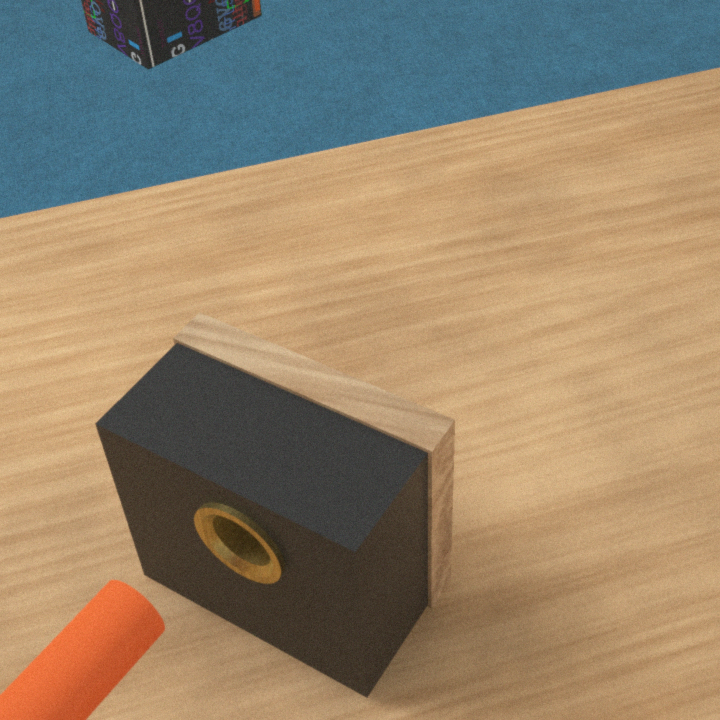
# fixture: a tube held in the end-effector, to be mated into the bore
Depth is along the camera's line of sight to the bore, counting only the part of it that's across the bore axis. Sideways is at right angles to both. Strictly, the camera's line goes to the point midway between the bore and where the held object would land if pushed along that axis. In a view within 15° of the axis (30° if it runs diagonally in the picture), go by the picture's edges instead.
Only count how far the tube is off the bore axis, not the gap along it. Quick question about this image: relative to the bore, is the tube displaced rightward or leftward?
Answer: It's displaced leftward.
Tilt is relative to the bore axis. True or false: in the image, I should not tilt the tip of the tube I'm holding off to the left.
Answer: False
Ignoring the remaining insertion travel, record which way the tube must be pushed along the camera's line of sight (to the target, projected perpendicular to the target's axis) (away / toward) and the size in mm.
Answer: Away, 2.4 mm
